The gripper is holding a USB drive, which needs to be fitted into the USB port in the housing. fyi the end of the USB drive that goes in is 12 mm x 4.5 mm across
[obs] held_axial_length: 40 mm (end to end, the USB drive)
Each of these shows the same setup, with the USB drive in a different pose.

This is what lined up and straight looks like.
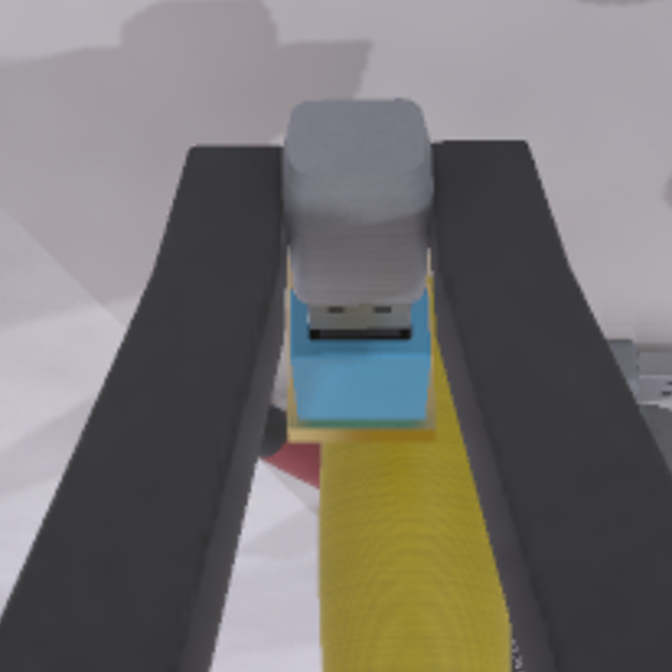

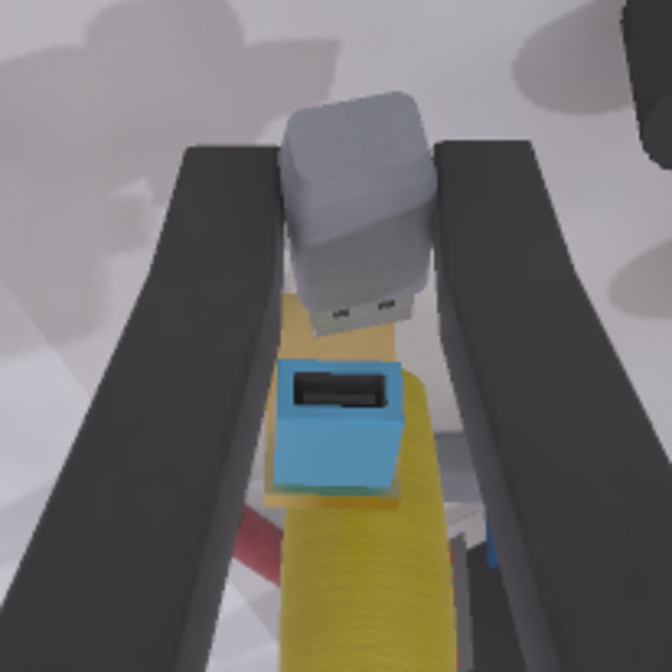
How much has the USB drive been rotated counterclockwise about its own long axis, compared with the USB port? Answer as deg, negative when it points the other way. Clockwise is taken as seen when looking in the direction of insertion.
11.2
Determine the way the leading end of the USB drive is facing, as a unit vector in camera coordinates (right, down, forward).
[0.08, 0.49, 0.87]

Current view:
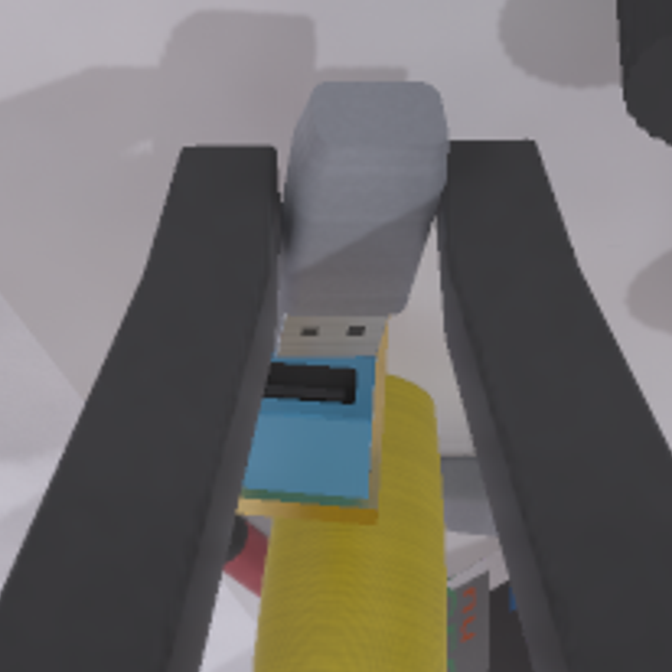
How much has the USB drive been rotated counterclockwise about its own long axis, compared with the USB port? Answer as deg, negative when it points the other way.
10.6
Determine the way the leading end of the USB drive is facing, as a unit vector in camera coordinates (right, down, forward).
[-0.08, 0.62, 0.78]

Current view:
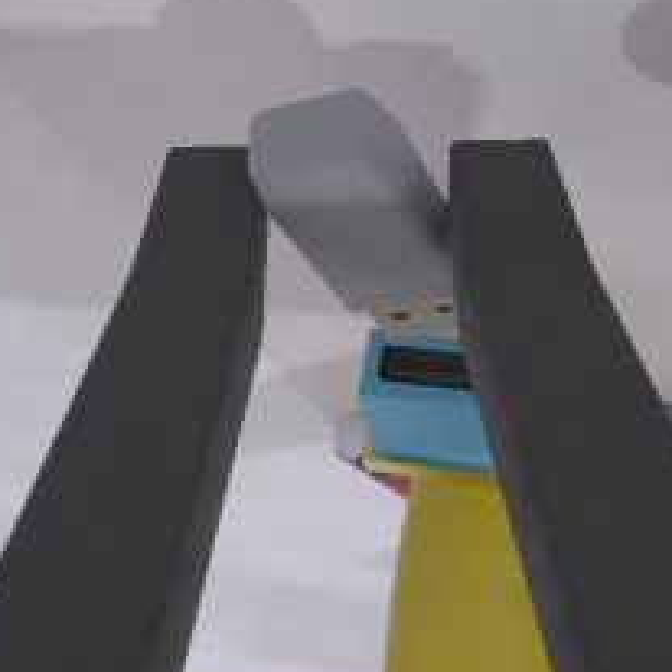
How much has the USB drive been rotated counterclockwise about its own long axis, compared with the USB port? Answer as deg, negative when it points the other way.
10.0
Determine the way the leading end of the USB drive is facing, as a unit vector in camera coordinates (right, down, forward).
[0.41, 0.50, 0.76]

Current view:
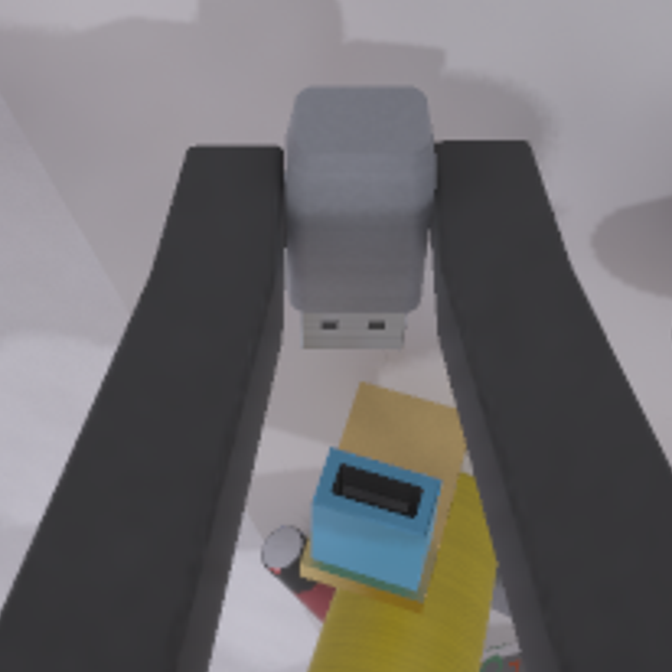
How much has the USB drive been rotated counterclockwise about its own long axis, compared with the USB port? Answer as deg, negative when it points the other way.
17.2
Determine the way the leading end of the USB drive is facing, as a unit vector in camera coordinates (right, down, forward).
[0.04, 0.59, 0.81]

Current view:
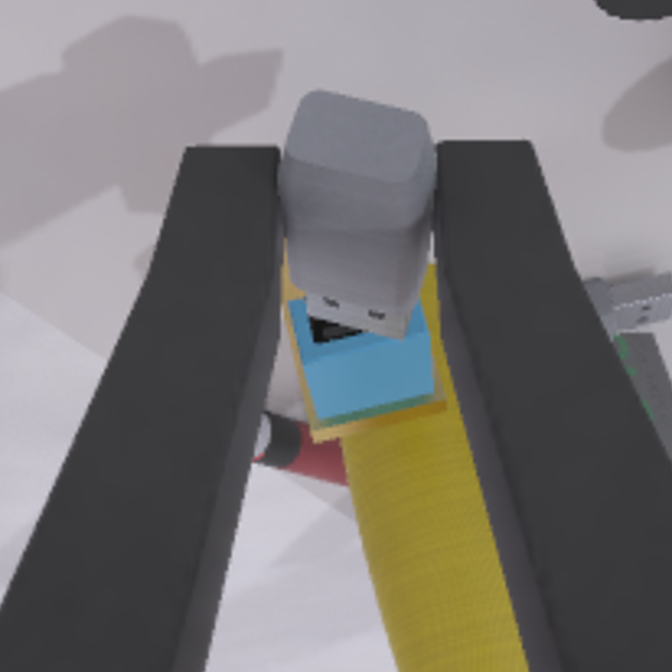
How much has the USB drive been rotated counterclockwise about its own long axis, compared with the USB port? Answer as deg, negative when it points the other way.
-29.7
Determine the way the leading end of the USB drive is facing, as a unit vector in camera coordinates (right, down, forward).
[0.08, 0.49, 0.87]
